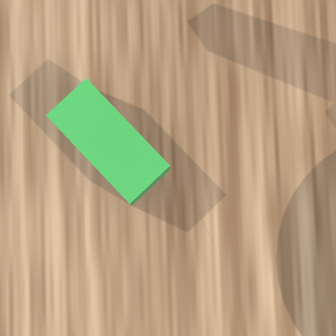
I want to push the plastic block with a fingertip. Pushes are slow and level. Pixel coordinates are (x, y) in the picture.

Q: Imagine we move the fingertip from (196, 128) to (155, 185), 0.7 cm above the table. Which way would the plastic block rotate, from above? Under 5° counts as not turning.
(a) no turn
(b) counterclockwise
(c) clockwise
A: c
